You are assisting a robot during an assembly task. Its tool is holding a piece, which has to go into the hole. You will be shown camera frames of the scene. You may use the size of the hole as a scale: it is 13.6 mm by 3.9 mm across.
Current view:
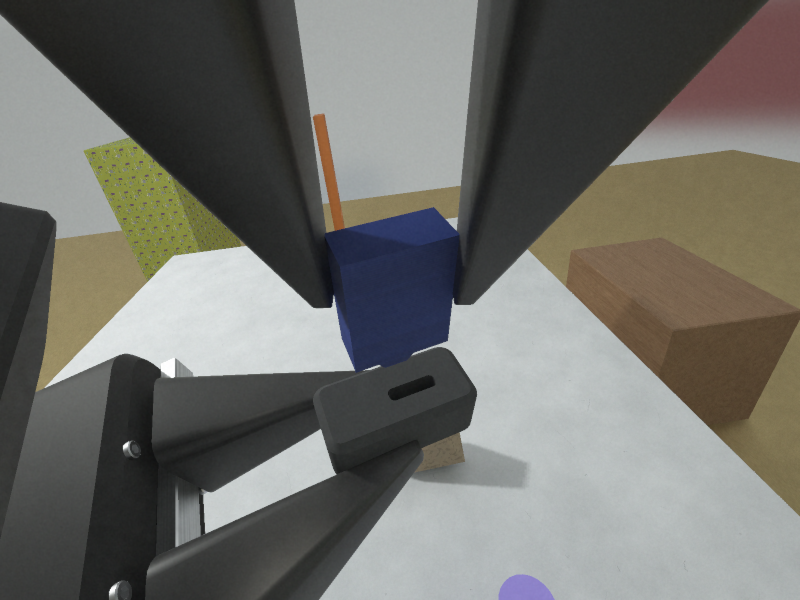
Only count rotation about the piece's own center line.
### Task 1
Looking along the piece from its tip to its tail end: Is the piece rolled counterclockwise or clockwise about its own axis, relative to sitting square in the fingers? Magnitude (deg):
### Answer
21° clockwise
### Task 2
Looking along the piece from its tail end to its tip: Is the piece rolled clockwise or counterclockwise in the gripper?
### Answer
Counterclockwise
